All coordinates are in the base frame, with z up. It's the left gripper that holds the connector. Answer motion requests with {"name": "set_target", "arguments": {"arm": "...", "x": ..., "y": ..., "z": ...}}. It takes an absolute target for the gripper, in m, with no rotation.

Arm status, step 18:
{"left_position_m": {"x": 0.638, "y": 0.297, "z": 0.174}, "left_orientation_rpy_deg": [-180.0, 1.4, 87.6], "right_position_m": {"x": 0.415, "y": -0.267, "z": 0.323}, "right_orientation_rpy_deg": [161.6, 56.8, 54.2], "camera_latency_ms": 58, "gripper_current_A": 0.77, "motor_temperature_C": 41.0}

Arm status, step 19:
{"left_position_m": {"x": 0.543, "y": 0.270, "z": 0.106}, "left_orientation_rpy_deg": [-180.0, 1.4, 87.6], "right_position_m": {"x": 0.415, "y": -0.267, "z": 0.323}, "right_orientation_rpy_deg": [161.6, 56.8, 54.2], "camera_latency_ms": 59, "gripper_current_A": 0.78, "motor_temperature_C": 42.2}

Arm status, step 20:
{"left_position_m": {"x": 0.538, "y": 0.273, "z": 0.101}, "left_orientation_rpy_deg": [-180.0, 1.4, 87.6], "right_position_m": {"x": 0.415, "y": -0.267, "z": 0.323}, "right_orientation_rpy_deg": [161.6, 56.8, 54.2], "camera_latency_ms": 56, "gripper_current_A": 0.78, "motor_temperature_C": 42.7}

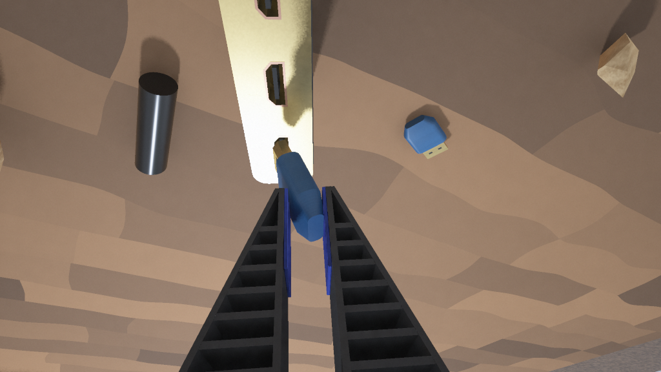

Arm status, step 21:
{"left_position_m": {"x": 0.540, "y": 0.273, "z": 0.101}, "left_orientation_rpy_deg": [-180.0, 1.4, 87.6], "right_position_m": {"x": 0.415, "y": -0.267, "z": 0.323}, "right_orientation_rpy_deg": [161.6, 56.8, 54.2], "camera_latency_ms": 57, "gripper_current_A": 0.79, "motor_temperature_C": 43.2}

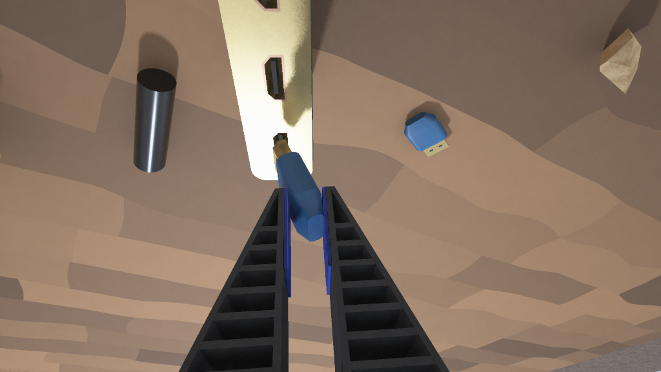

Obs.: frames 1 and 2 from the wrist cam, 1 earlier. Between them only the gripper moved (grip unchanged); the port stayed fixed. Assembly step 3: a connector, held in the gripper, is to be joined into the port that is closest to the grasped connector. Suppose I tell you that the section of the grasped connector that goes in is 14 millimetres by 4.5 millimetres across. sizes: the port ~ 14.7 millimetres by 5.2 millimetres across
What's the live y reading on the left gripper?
0.273 m

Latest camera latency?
57 ms

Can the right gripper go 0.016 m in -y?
{"name": "set_target", "arguments": {"arm": "right", "x": 0.415, "y": -0.283, "z": 0.323}}
